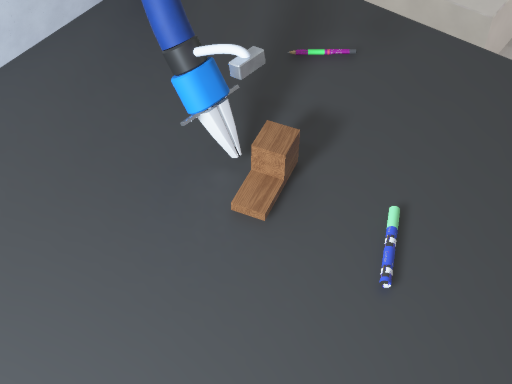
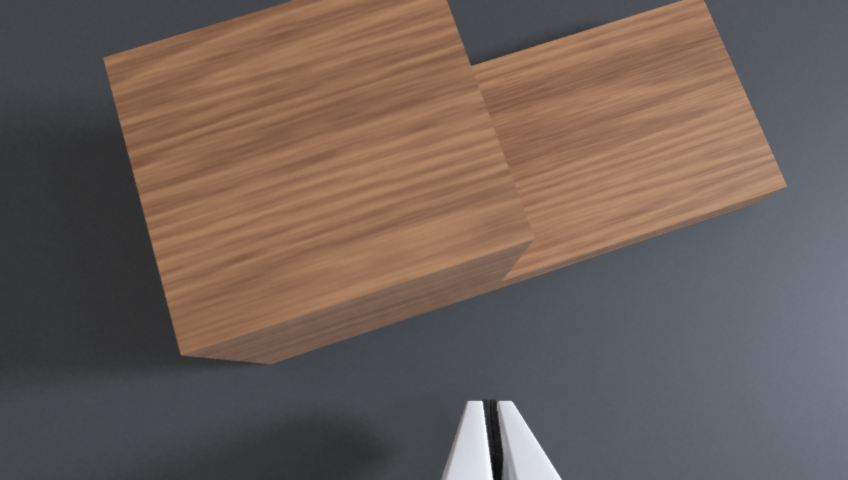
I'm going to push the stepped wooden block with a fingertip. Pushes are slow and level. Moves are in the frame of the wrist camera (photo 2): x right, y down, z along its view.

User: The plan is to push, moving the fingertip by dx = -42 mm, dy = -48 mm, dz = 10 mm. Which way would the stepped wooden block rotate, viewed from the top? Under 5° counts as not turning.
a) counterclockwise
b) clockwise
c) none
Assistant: b
